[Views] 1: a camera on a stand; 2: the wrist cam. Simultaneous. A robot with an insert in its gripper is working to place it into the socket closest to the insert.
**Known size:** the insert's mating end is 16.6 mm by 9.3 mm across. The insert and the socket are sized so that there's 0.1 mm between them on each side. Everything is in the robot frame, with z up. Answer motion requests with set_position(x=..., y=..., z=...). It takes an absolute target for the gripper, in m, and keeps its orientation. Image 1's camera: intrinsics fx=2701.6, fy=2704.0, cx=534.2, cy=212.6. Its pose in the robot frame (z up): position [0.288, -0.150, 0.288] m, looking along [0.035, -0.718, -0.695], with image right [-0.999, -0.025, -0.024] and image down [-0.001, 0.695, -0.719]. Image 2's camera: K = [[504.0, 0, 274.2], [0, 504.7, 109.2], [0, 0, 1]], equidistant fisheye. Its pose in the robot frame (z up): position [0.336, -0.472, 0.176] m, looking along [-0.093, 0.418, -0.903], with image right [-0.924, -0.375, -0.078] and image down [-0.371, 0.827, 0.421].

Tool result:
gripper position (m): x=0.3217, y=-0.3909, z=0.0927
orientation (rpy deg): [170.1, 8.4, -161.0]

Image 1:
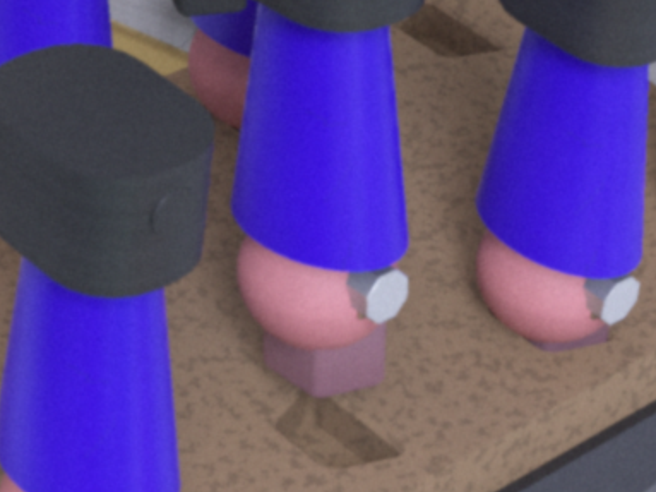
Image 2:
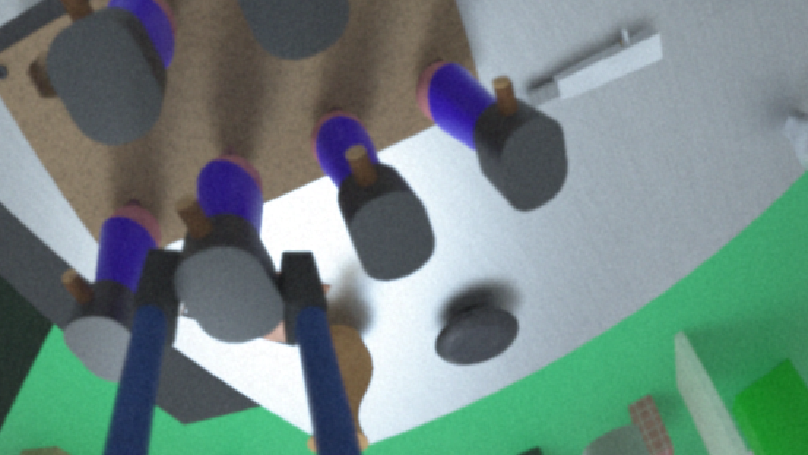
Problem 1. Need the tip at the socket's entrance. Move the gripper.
set_position(x=0.3197, y=-0.3845, z=0.0884)
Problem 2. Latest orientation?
[170.1, 8.4, -161.0]
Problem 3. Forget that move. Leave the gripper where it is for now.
set_position(x=0.3217, y=-0.3909, z=0.0927)
